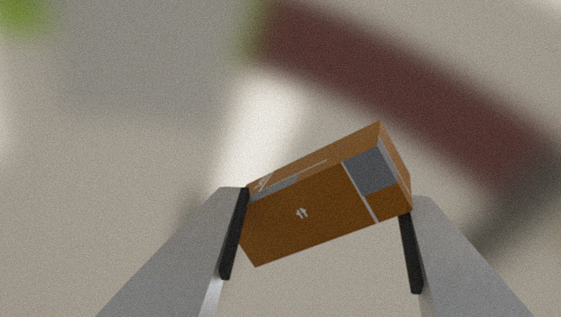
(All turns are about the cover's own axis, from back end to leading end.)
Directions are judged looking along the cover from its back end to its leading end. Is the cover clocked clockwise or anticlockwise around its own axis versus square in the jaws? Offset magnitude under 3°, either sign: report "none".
Anticlockwise
